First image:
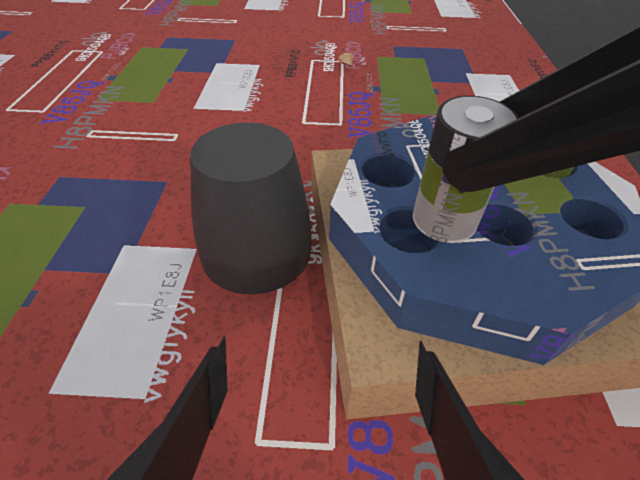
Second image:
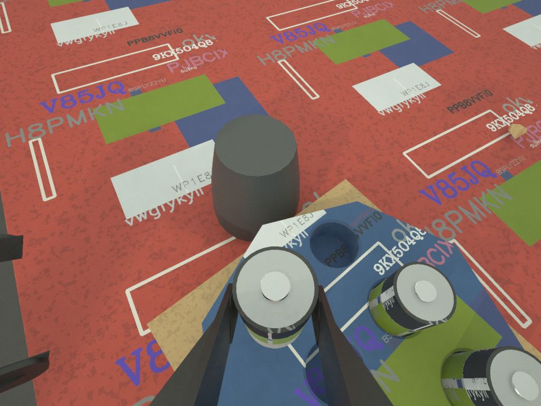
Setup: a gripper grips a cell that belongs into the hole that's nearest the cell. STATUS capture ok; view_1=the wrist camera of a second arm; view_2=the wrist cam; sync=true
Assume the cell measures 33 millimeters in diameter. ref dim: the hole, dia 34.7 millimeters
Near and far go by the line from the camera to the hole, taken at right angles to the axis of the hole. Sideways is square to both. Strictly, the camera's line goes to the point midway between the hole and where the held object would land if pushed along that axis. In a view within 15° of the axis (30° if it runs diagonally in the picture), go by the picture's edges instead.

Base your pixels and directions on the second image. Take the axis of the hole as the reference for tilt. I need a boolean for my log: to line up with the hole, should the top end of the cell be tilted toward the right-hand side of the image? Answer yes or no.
yes
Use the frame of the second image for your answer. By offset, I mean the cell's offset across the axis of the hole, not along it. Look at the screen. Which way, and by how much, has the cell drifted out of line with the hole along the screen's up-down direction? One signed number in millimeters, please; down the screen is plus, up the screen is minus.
+16.4 mm
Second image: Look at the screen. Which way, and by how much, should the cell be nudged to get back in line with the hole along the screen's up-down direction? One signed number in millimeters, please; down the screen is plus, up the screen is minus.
-16.4 mm
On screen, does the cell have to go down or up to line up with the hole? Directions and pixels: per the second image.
Up
